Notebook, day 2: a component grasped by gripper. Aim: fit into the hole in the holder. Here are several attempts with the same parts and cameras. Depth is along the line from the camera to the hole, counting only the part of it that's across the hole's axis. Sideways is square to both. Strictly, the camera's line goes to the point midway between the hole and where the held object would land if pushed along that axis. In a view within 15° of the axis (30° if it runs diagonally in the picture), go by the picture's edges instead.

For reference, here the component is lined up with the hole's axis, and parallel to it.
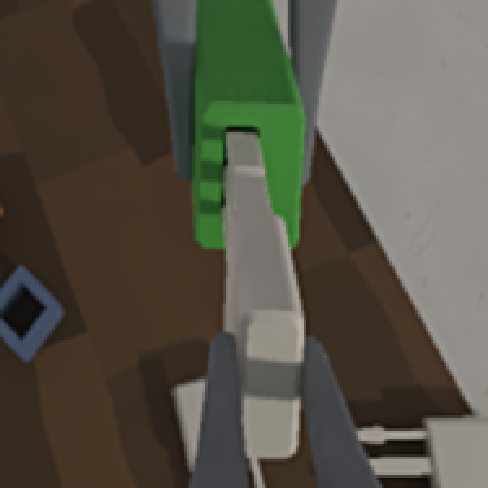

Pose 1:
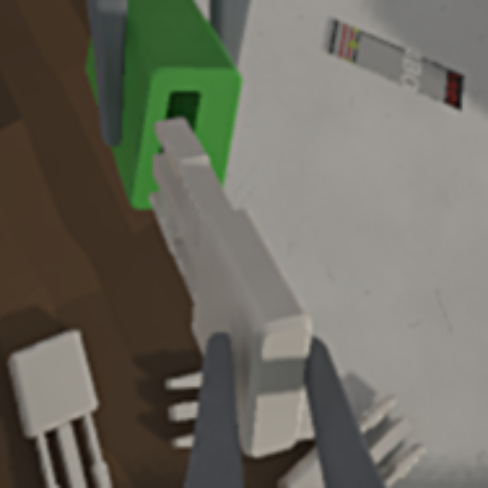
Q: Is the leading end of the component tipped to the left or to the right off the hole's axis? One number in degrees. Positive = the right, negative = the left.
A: -3
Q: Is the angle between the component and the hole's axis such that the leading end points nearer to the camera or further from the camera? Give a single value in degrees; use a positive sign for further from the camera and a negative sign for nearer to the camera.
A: -6
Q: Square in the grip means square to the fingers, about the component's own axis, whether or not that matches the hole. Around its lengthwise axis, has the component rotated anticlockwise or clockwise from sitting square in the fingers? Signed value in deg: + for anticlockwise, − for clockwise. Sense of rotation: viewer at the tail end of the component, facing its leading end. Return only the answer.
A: -1
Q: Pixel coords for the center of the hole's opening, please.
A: [178, 136]

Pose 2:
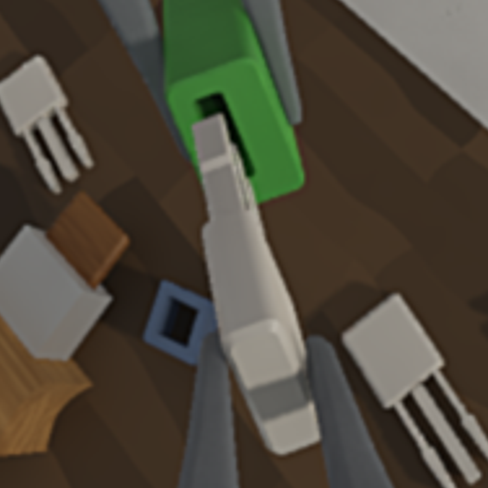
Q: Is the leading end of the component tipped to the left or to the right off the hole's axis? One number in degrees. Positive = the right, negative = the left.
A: -4
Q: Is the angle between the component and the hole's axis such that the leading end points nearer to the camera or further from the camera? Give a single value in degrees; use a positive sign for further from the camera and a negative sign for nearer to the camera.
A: -6
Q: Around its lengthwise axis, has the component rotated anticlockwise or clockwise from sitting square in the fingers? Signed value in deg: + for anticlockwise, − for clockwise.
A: +23
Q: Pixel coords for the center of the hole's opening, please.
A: [224, 138]

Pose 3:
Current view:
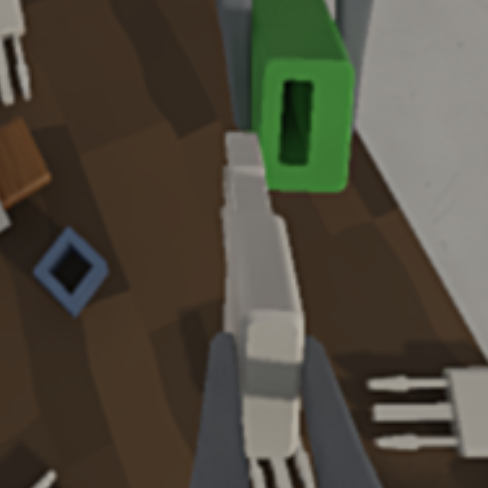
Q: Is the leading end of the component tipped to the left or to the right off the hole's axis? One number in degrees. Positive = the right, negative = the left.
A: 0
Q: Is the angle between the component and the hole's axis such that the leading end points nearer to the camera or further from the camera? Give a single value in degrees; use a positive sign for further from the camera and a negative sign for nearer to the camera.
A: 0
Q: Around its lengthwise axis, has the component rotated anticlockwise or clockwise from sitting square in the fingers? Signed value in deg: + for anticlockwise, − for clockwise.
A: 0
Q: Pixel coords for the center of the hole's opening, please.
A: [295, 123]

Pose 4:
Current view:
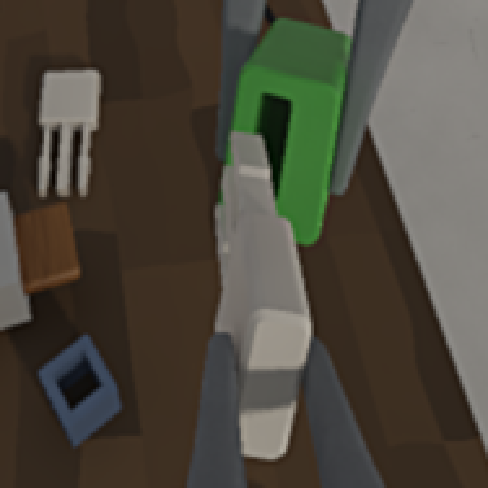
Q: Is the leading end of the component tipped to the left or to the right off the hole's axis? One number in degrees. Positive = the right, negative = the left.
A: -19
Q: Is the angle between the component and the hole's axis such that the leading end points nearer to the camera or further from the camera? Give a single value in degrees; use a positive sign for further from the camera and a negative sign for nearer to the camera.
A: -8
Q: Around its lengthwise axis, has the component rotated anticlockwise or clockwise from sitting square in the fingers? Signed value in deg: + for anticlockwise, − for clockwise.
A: -8
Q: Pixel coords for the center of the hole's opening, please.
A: [268, 146]

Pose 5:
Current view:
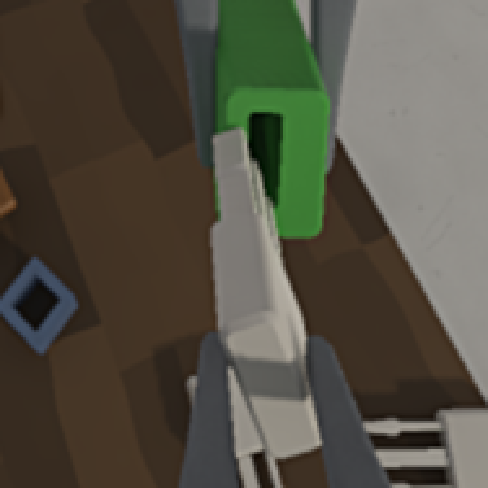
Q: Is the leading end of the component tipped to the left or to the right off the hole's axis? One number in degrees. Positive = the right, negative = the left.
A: 0
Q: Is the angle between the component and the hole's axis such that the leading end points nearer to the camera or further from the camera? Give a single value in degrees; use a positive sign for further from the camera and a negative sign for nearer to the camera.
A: -1
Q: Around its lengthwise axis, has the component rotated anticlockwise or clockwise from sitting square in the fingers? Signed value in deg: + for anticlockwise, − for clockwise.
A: +22
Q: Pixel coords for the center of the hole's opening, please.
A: [263, 160]

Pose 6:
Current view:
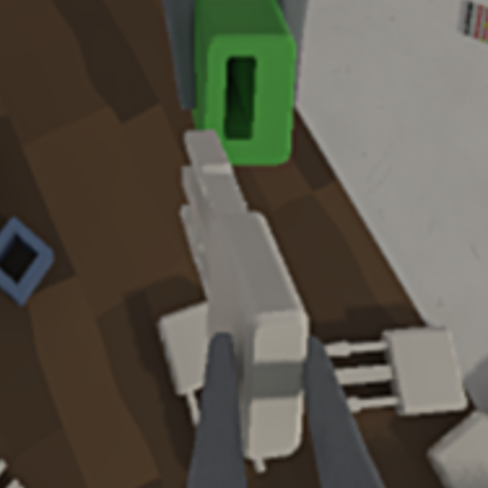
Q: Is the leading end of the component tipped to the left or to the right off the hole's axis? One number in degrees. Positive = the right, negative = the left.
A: -6
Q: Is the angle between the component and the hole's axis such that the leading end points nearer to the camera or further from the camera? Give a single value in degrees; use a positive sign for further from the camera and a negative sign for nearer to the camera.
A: -2
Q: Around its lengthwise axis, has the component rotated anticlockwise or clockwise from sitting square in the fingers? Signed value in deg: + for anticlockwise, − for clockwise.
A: 0
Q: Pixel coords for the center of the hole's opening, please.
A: [239, 98]

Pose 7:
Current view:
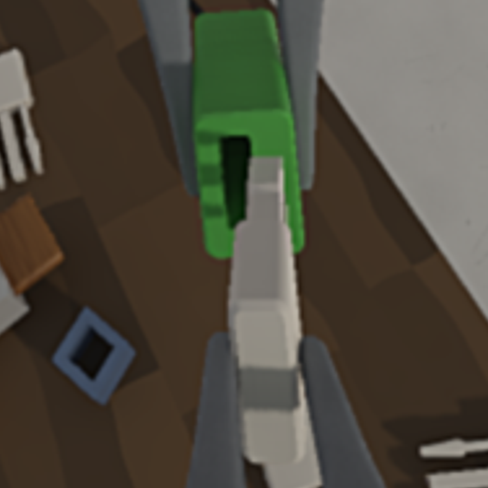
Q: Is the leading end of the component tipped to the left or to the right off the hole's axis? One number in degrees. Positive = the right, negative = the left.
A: +4
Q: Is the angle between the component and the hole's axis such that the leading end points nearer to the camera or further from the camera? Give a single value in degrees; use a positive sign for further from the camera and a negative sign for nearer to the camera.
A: +5
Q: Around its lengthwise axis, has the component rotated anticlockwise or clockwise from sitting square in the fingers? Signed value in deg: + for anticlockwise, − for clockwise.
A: +8
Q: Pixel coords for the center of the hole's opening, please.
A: [238, 182]
